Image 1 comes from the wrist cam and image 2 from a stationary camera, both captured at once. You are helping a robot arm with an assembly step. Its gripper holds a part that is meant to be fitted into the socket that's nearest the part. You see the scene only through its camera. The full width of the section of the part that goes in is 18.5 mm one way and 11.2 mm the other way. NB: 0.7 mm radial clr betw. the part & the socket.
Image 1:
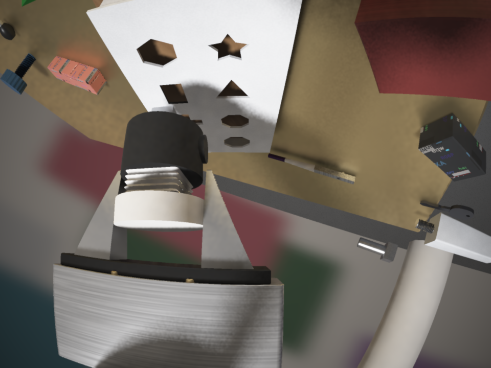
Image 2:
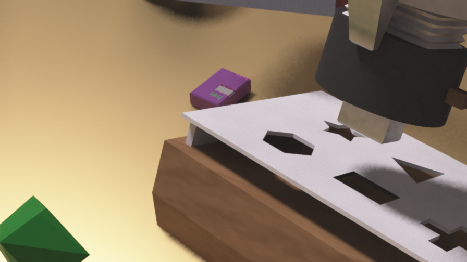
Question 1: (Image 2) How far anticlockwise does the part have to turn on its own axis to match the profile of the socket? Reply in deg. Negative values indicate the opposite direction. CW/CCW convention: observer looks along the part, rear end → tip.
0
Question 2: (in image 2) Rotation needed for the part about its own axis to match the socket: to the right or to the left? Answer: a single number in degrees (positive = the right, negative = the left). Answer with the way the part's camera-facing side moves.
0
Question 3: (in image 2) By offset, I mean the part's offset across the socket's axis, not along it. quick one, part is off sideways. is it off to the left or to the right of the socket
to the left
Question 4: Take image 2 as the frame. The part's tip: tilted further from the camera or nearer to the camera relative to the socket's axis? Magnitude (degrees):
3° nearer
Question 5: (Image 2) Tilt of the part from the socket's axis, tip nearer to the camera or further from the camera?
nearer
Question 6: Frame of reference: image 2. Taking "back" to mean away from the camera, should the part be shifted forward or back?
forward
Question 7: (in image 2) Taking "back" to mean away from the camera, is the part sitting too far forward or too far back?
too far back
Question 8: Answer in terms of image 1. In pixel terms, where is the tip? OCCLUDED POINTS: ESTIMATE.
[167, 115]
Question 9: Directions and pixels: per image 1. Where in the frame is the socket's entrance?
[174, 94]
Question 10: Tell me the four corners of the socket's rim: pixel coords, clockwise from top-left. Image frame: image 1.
[159, 85], [181, 83], [188, 103], [168, 104]
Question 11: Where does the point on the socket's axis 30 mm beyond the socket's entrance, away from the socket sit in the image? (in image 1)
[167, 141]
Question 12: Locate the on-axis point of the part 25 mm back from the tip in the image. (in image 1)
[163, 159]
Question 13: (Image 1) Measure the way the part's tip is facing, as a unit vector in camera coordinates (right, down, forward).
[-0.04, -0.96, 0.27]
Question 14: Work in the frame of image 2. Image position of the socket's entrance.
[366, 187]
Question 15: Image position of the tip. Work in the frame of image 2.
[367, 131]
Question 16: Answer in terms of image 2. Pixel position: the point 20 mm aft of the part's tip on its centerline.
[387, 75]
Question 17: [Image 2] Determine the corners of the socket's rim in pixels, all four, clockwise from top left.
[332, 177], [353, 171], [400, 197], [380, 204]
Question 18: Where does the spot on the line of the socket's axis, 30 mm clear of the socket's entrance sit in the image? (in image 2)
[394, 105]
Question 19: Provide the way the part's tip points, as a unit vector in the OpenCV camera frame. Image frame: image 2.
[-0.26, 0.91, 0.32]
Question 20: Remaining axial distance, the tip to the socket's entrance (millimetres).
17.8 mm
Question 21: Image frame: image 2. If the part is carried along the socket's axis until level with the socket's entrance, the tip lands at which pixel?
[352, 178]
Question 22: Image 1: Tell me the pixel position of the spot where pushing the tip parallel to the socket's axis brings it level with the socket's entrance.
[172, 88]
